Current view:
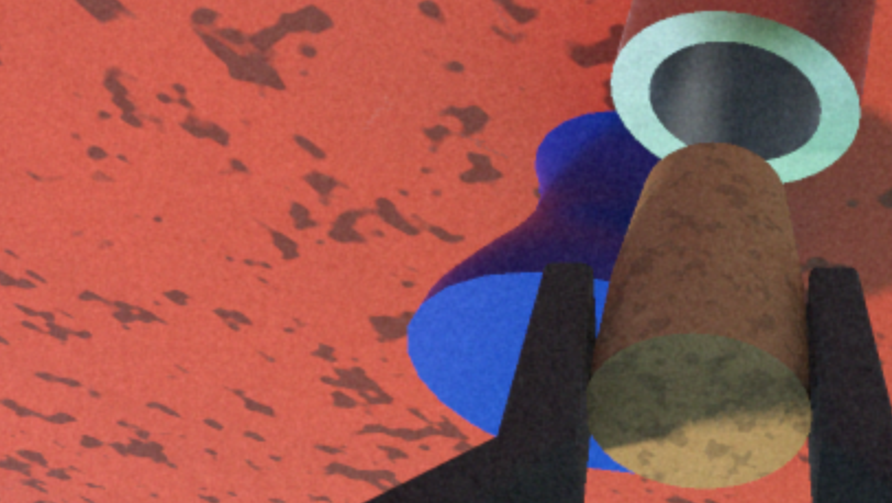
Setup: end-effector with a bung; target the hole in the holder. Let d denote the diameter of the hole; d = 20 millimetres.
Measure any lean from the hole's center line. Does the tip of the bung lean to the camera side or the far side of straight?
It leans to the far side, by 13.7°.
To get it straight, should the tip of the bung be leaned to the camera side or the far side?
Lean it 13.7° to the camera side.
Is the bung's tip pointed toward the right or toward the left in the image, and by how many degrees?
Toward the left, 4.6°
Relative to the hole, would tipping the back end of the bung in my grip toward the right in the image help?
No
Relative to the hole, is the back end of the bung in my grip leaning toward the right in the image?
Yes
